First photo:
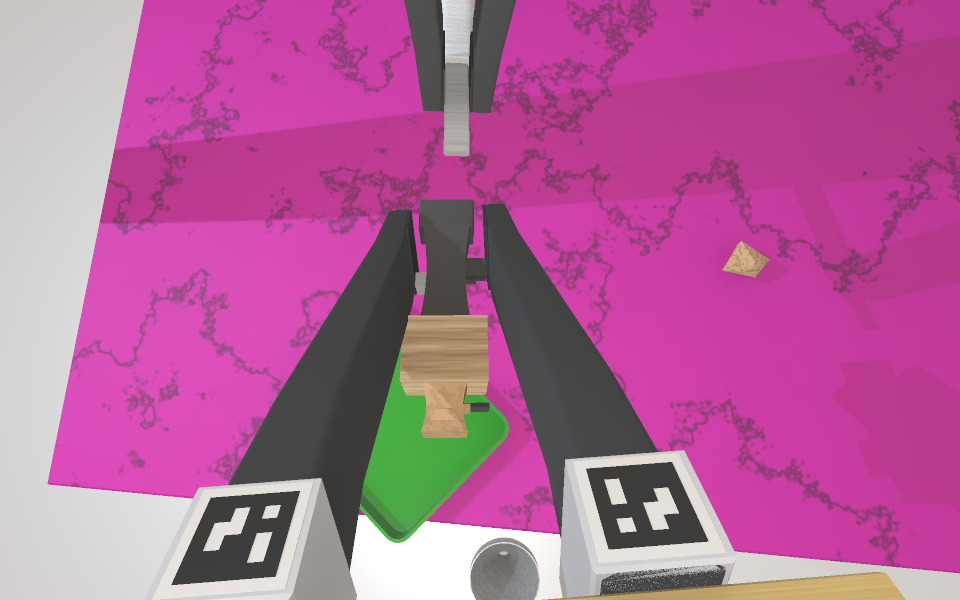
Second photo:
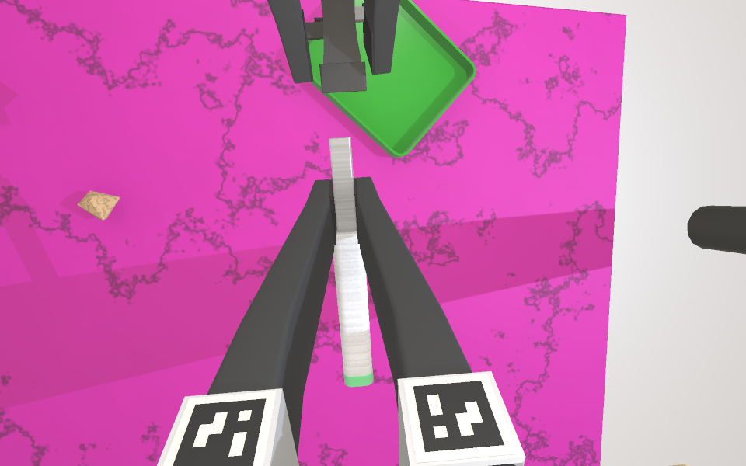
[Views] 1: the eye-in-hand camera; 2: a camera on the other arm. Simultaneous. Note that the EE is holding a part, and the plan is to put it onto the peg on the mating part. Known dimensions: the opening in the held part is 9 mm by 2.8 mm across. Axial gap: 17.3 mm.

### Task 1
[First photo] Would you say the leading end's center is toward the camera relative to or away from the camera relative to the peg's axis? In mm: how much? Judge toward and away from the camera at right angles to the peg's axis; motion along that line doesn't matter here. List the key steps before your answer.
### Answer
The first photo: leading end at (447, 208), peg at (456, 153)
The second photo: leading end at (344, 92), peg at (339, 137)
Let g be the gap along the axis, d the offset away from the first photo's camera, and s the offset to the right in the first photo
s ≈ -3.1 mm
In the first photo it looks 17.8 mm out along the axis: 0.78 g + 0.62 d + 0.01 s = 17.8
In the second photo it looks 18.0 mm out along the axis: 0.99 g + 0.11 d = 18.0
Solving: g = 17.4 mm, d = 6.8 mm
Answer: away, 6.8 mm

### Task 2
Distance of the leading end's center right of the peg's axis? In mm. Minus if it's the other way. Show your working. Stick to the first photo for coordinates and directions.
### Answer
Leading end at (447, 208), peg at (456, 153)
Gap along the axis ≈ 17.3 mm
Pushed straight on, it lands at (447, 166)
Its miss has a component of 9.0 px left
Scale that way ≈ 2.92 px/mm
Offset = 9.0 / 2.92 = 3.1 mm
Answer: -3.1
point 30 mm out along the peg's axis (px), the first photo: (456, 231)
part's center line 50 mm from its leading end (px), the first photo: (445, 351)
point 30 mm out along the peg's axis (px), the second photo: (333, 57)
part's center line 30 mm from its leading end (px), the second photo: (338, 9)
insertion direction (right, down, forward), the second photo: [0.05, 0.94, 0.33]
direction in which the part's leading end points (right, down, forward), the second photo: [0.05, 0.94, 0.33]
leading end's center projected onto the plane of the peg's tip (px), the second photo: (347, 135)

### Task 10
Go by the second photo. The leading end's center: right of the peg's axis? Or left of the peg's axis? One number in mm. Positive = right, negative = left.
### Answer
3.1
